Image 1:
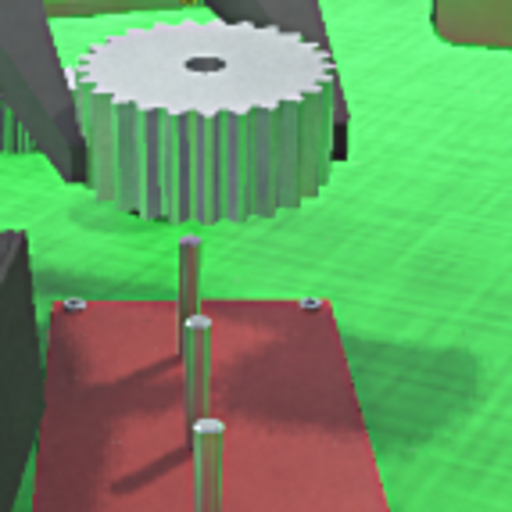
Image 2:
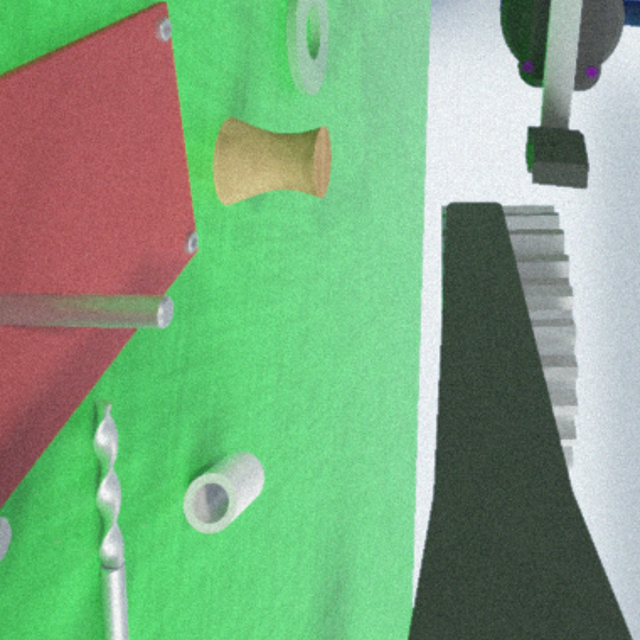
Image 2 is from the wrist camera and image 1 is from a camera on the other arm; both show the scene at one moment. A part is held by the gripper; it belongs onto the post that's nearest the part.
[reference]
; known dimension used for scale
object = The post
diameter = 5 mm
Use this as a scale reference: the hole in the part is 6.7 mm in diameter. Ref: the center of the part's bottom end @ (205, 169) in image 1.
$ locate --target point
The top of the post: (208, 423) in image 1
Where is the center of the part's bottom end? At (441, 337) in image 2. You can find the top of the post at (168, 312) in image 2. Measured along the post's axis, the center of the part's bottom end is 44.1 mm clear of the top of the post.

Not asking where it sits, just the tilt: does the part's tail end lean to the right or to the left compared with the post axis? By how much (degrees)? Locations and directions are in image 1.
0.9° left

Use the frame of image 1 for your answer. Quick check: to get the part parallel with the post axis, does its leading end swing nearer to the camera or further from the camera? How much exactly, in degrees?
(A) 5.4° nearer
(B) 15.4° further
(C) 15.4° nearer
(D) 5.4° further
A

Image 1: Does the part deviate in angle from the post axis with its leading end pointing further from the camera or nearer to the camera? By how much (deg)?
5.4° further

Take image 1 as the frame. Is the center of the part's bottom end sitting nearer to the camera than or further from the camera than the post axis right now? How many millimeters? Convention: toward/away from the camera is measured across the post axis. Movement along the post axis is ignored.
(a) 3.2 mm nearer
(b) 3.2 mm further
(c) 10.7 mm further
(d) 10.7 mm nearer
b
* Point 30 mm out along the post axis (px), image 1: (211, 259)
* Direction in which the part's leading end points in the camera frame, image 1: [0.00, 0.85, 0.53]
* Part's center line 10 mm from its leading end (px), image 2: (506, 335)
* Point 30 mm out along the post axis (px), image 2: (354, 316)
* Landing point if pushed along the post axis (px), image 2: (159, 330)
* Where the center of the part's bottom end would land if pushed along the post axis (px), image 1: (201, 414)
